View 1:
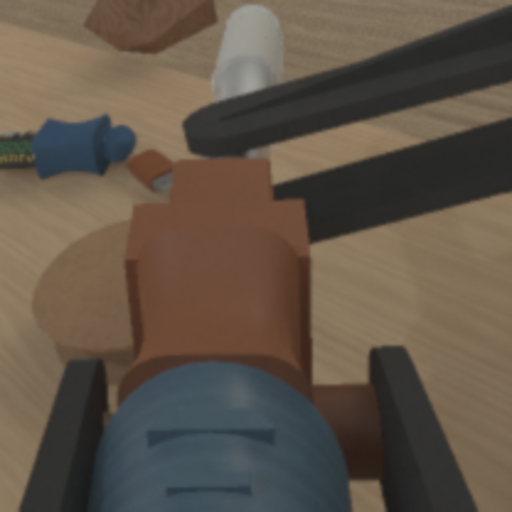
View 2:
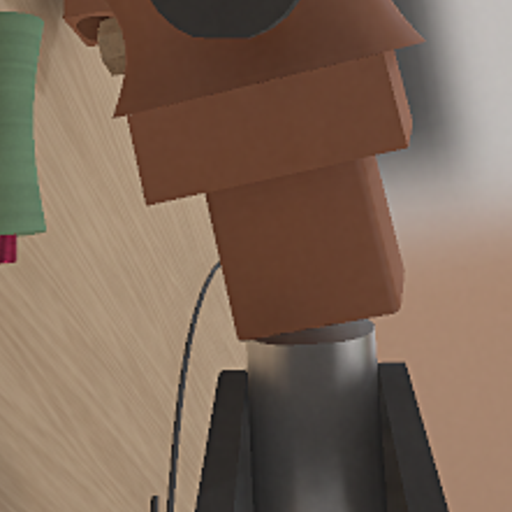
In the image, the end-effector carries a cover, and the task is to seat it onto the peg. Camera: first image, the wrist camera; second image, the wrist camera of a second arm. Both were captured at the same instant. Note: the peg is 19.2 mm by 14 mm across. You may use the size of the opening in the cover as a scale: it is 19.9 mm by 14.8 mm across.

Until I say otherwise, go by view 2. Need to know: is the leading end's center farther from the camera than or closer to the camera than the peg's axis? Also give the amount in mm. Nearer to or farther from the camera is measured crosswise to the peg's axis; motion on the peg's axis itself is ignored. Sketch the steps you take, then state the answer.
View 2: leading end at [325, 305], peg at [309, 328]
View 1: leading end at [224, 208], peg at [228, 212]
Let g be the gap along the axis, d the offset away from view 2's camera, and s the offset to the right in view 2
s ≈ 2.6 mm
In view 2 it looks 3.0 mm out along the axis: 0.96 g + 0.28 d = 3.0
In view 1 it looks -1.0 mm across the axis (right is positive): -0.94 d - 0.34 s = -1.0
Solving: g = 3.1 mm, d = 0.1 mm
=> 0.1 mm farther
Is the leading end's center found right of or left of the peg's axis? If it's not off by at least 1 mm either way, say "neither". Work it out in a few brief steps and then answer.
Leading end at [325, 305], peg at [309, 328]
Gap along the axis ≈ 3.1 mm
Pushed straight on, it lands at [327, 327]
Its miss has a component of 17.4 px right
Scale that way ≈ 6.76 px/mm
Offset = 17.4 / 6.76 = 2.6 mm
=> Right
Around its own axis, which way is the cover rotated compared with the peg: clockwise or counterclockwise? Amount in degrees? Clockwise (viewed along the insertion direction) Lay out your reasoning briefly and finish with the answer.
Across its leading end, its midline runs from [251, 319] to [403, 290]
Matched to the peg, that would run from [248, 324] to [402, 285]
So it's rolled about 11° clockwise
=> 11 degrees clockwise
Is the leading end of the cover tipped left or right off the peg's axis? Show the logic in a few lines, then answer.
Leading end at [325, 305]
30 mm back along its center line: [278, 105]
If it were straight, that would be at [313, 99]
The difference has a component of 35.8 px left
At about 6.5 px/mm, that's 35.8 / 6.5 = 5.5 mm
Its tail end leans asin(5.5 / 30) = 11° that way, so its leading end points right
=> Right
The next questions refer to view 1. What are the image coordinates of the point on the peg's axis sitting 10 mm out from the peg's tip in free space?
[224, 240]
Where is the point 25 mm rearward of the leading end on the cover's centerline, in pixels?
[223, 308]
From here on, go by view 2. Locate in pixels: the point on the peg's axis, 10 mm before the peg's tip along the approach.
[306, 257]
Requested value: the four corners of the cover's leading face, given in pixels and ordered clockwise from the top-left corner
[264, 298], [405, 270], [401, 313], [235, 343]
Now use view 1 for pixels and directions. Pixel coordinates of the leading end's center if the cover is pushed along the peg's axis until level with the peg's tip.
[225, 201]
